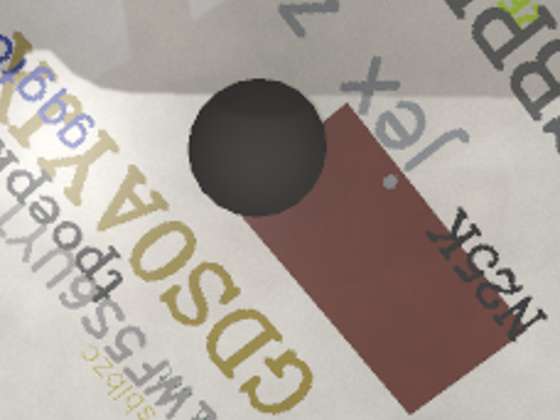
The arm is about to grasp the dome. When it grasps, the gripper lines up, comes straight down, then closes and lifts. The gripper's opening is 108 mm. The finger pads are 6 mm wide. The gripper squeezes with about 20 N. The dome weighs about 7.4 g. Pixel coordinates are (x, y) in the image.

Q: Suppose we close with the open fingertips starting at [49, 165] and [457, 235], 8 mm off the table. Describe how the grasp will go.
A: It slips out of the fingers as they lift.
